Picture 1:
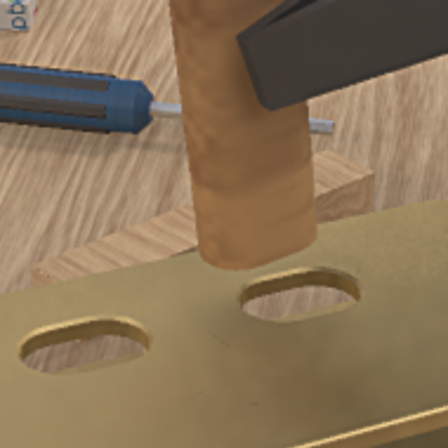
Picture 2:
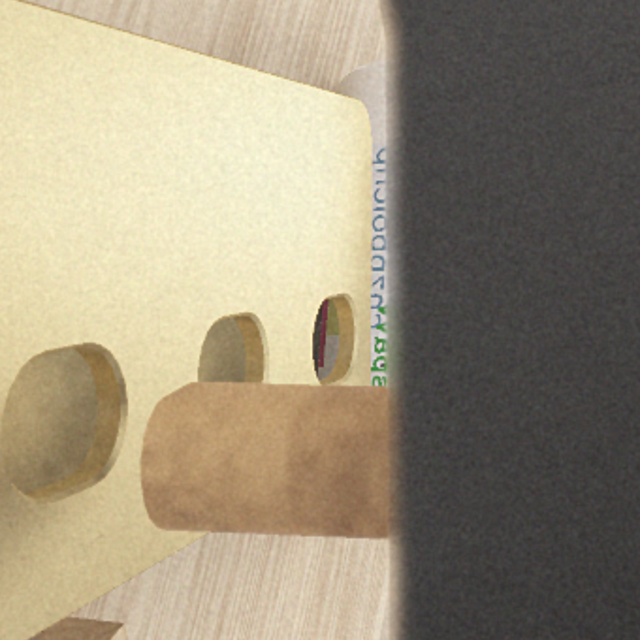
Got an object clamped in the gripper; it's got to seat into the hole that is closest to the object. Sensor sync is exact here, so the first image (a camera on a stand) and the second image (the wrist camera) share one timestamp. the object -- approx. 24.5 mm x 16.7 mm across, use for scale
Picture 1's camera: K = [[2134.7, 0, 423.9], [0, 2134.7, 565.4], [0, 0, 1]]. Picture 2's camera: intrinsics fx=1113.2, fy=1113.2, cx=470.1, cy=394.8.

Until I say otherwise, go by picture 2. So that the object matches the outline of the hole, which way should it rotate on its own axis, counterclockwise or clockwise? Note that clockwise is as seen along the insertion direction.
Clockwise

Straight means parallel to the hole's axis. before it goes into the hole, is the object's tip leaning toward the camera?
yes

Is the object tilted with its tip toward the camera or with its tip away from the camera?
It's tilted 6° with its tip toward the camera.

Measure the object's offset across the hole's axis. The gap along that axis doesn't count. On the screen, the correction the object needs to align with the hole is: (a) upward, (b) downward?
(a) upward

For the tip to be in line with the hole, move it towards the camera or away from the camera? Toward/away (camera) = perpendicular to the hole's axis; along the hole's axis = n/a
Towards

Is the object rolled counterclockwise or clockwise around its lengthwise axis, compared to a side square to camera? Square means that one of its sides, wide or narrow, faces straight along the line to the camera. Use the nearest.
Counterclockwise

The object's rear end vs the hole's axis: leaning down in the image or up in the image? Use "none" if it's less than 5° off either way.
none

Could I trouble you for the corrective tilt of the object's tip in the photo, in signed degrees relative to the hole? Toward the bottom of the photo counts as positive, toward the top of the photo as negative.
-2°

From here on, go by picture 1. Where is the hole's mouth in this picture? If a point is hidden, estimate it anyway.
(299, 293)

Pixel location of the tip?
(258, 240)

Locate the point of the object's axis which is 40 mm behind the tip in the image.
(240, 54)

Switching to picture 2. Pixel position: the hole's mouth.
(70, 421)

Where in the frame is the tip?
(180, 453)

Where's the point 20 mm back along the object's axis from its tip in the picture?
(334, 458)

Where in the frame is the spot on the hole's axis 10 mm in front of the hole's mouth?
(143, 426)

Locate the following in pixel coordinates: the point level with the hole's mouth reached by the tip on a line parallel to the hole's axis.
(103, 447)

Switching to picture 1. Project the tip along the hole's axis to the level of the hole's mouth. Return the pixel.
(258, 289)

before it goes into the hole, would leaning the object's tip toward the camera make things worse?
no

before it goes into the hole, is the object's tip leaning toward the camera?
no
